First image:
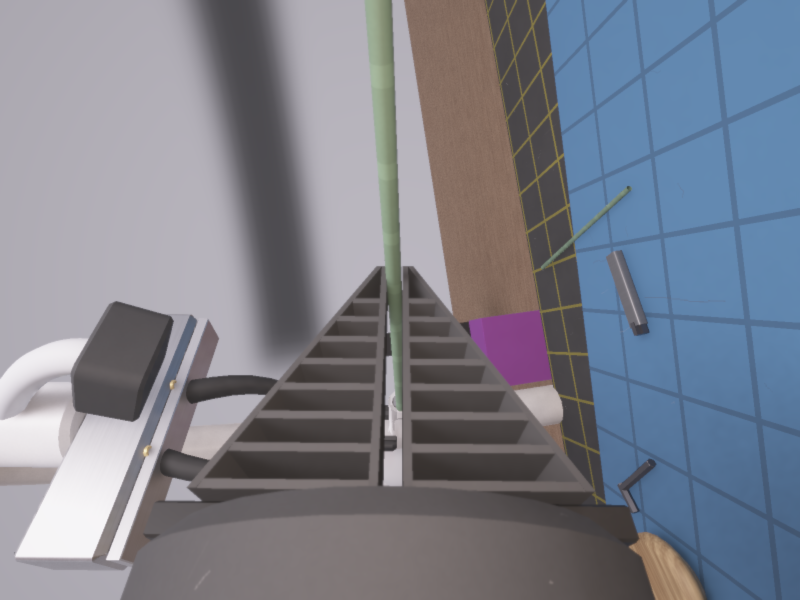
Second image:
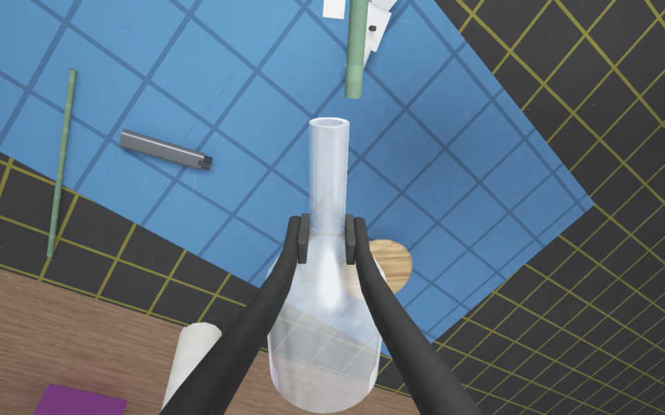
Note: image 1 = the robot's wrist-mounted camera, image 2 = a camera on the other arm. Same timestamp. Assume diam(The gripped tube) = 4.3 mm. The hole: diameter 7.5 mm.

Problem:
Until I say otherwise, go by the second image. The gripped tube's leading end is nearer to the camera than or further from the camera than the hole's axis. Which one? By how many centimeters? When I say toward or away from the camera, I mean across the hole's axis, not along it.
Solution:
further, 0.05 cm

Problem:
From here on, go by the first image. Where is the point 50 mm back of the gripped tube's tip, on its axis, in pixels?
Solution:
(397, 346)

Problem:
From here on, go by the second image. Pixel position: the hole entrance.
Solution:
(329, 122)

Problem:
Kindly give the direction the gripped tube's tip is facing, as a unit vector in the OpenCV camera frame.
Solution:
[-0.04, 0.86, 0.51]

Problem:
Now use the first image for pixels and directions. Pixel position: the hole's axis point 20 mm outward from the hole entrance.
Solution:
(400, 380)

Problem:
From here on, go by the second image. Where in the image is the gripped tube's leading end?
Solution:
(352, 96)

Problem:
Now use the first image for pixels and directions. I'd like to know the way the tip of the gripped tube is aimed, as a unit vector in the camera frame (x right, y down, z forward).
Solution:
[0.03, 0.63, 0.78]

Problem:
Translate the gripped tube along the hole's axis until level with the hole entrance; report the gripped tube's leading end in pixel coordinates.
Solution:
(400, 413)

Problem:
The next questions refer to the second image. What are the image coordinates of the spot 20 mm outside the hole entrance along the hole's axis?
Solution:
(331, 40)

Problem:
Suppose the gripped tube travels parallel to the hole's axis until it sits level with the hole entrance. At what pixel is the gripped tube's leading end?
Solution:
(351, 122)

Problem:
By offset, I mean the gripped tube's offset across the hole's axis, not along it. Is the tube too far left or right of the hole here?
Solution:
right

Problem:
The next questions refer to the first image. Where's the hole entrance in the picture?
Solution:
(400, 401)

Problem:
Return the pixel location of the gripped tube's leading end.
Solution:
(401, 406)

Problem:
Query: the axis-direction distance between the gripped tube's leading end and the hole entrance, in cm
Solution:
0.68 cm

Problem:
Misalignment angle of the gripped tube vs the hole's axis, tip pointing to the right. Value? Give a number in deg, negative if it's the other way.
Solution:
+2

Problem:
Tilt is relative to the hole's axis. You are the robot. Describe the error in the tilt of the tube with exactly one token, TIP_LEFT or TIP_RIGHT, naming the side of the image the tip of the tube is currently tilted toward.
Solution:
TIP_RIGHT

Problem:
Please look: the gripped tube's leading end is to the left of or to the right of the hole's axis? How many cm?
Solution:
right, 0.04 cm
